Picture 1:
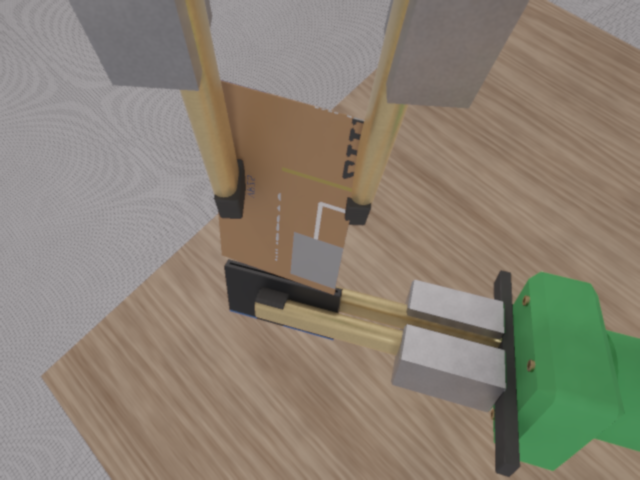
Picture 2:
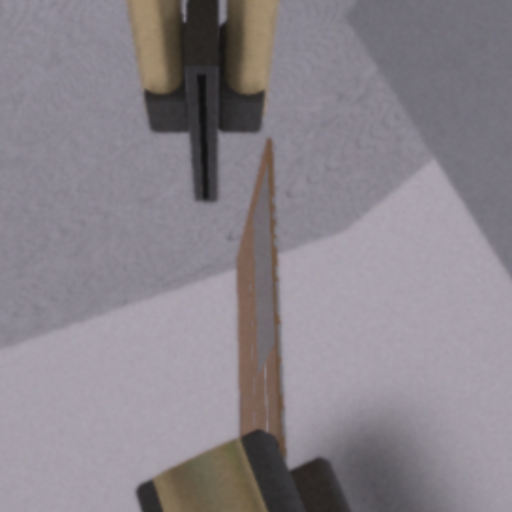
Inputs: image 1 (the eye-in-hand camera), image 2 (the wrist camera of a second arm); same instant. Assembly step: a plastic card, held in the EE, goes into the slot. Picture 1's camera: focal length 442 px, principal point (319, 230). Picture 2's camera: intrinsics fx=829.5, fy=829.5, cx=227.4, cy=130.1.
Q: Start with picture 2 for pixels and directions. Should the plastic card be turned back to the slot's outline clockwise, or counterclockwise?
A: counterclockwise
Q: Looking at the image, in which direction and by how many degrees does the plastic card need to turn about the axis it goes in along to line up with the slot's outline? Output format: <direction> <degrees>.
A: counterclockwise 4
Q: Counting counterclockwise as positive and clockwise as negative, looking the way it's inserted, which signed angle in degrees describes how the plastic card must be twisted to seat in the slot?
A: 4°
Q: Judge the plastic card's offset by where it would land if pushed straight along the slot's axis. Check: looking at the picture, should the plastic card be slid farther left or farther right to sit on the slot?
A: Farther left
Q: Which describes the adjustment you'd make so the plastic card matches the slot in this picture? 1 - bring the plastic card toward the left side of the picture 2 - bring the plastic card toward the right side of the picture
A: 1
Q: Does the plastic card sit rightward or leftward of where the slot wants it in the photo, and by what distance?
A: Rightward, 8.5 mm
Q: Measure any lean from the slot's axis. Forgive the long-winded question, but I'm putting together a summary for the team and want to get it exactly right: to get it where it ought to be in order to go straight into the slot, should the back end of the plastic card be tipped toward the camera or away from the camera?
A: Away
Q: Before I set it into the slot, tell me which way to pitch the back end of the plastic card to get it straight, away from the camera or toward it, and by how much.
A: Away from the camera by 2°
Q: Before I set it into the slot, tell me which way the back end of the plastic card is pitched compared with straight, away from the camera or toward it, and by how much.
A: Toward the camera by 2°
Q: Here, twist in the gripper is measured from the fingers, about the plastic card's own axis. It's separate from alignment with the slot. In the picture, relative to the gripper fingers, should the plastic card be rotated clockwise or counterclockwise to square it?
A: It should be rotated counterclockwise.
